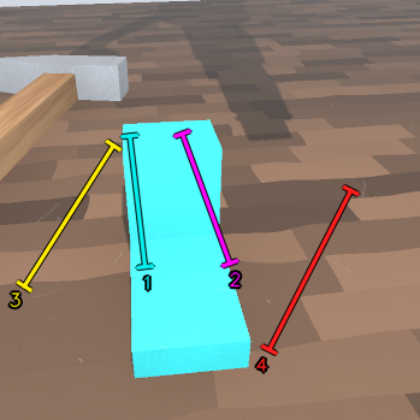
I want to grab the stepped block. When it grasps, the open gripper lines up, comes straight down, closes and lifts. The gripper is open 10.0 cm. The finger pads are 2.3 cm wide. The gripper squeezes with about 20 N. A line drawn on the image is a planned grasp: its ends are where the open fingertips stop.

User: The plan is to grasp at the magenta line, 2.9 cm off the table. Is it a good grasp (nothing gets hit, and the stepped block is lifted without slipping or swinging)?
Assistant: Yes.
